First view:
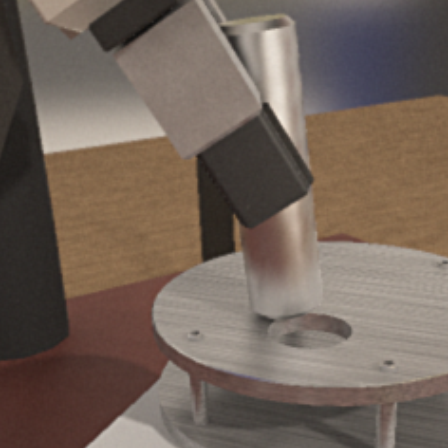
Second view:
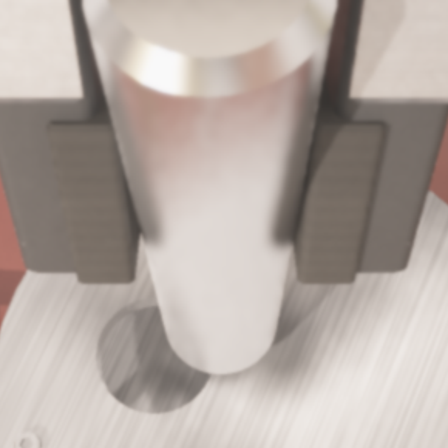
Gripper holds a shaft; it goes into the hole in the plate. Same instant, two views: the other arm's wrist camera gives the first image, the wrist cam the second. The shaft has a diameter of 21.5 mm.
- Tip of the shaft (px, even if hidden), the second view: (220, 324)
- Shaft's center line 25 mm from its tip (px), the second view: (218, 266)
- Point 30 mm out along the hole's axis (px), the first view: (310, 227)
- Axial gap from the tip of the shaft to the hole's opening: 1.9 mm
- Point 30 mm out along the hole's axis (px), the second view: (137, 310)
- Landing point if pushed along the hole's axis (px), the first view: (287, 312)
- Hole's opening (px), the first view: (309, 330)
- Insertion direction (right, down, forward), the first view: [0.03, 0.91, 0.42]

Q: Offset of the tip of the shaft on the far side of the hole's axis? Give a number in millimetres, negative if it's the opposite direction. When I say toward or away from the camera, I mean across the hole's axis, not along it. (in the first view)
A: 12.5

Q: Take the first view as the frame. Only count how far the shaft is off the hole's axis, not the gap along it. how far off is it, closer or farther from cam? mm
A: farther, 12.5 mm

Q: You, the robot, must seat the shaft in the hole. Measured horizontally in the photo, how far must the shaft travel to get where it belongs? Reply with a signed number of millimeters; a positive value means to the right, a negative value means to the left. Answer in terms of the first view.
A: +6.5 mm
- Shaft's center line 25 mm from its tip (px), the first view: (277, 225)
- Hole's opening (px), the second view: (155, 354)

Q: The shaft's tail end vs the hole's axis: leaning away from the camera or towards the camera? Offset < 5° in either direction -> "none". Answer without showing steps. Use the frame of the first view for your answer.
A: none
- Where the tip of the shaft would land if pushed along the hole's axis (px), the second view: (220, 326)

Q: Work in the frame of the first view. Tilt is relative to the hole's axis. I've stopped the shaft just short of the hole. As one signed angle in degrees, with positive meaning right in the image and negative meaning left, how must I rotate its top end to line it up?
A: 6°

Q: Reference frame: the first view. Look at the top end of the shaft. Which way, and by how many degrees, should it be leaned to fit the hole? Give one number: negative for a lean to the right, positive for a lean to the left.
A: -6°
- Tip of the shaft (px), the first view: (287, 306)
